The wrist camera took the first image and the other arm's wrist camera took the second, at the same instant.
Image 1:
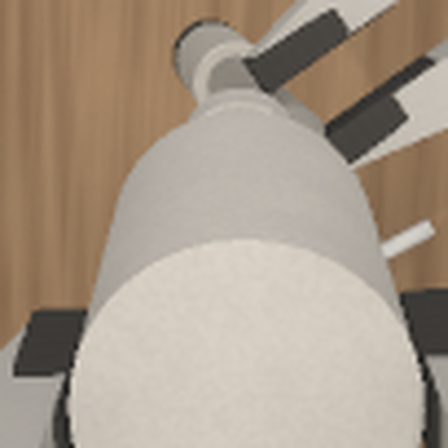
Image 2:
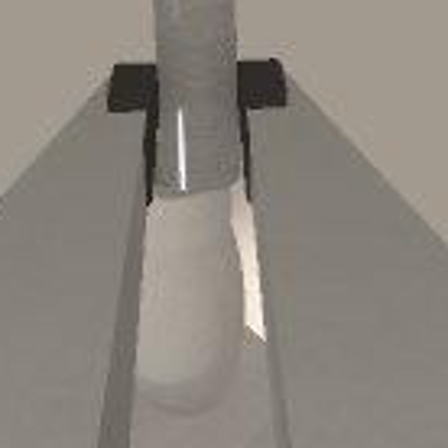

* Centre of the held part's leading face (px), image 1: (240, 144)
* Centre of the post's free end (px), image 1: (289, 141)
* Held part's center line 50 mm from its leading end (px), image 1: (242, 262)
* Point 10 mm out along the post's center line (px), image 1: (301, 154)
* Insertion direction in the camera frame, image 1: [-0.09, -0.13, 0.99]
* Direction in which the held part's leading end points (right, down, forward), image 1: [0.03, -0.21, 0.98]
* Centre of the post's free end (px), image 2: (201, 172)
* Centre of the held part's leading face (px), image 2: (171, 162)
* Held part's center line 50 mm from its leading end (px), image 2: (186, 416)
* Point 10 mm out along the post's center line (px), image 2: (204, 237)
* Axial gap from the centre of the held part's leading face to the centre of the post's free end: 1 mm
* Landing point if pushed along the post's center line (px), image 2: (171, 153)
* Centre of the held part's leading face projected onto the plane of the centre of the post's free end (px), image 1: (239, 142)
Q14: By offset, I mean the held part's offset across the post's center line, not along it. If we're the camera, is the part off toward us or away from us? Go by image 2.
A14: away from us
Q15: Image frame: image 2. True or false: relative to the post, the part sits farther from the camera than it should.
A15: True
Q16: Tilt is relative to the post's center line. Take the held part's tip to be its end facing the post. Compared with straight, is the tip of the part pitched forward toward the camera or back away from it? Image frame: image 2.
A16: The tip is pitched forward toward the camera.
